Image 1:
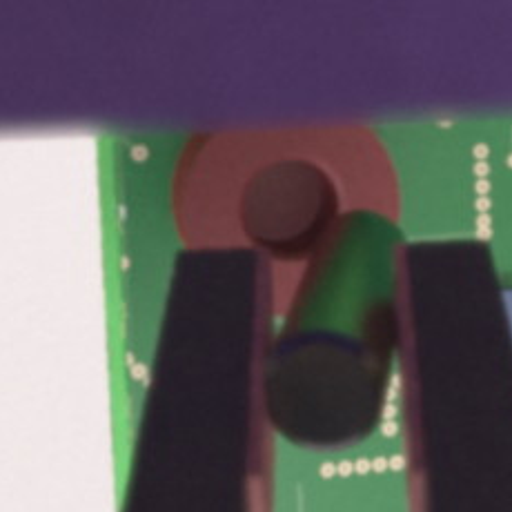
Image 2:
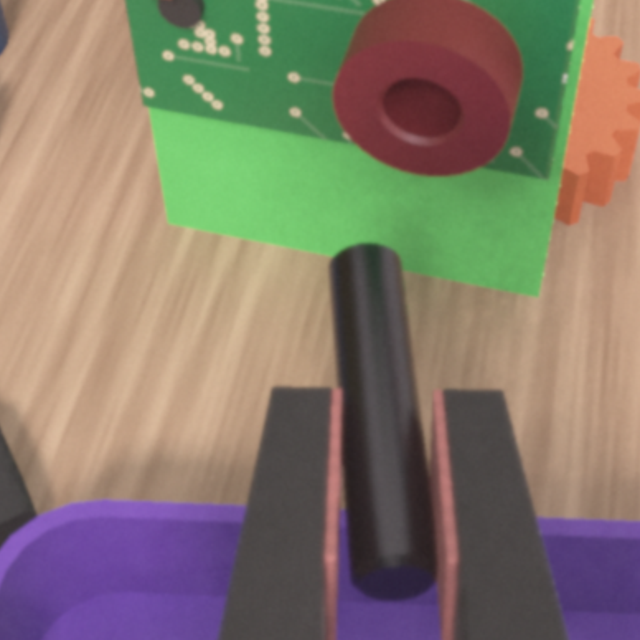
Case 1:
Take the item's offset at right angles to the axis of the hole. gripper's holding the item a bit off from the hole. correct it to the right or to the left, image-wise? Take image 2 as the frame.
to the right

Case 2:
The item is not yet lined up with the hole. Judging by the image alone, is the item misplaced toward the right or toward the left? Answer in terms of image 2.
Toward the left

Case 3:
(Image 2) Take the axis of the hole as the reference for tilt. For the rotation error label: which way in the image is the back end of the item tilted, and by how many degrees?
Right, 17.7°

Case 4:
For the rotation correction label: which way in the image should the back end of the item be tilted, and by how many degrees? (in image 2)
Left, 17.7°

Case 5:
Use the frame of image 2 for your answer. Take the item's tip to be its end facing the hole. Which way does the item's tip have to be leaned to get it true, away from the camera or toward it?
Toward
